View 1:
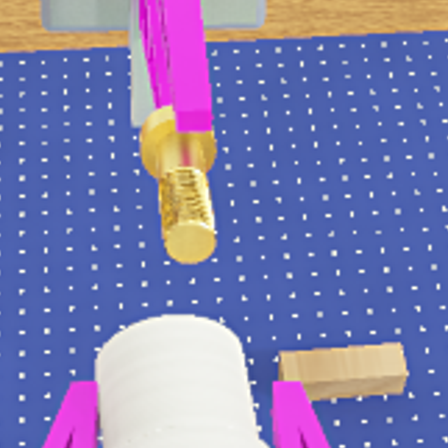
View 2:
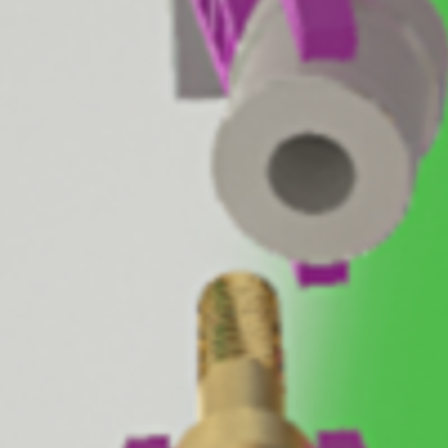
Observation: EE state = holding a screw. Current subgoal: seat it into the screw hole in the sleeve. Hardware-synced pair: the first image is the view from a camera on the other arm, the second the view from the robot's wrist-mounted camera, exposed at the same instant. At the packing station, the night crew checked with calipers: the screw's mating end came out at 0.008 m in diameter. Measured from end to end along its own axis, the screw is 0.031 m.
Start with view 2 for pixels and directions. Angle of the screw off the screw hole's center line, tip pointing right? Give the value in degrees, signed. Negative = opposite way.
-11

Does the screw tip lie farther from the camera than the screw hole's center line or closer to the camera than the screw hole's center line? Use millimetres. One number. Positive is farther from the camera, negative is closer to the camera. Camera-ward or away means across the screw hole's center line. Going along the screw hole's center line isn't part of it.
+6.2

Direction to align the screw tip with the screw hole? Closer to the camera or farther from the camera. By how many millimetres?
closer, 6.2 mm

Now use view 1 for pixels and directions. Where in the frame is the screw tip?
(190, 243)

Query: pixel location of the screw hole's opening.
(168, 360)

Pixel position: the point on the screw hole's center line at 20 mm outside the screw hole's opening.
(154, 256)

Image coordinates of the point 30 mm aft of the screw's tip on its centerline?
(176, 136)

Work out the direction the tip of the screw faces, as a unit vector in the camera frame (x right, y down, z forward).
[0.08, 0.67, -0.73]

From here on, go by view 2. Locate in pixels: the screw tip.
(238, 304)

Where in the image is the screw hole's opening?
(311, 174)

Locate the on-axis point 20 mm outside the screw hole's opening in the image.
(281, 270)

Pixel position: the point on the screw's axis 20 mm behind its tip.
(242, 430)

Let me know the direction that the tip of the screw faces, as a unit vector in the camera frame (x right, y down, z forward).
[-0.04, -0.60, 0.80]

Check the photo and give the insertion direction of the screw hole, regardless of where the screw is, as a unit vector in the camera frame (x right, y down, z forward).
[0.15, -0.55, 0.82]

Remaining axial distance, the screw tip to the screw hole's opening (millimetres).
17.9 mm

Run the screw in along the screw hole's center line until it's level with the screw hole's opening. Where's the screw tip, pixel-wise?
(268, 217)

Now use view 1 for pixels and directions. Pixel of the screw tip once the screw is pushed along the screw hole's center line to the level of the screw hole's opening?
(206, 338)
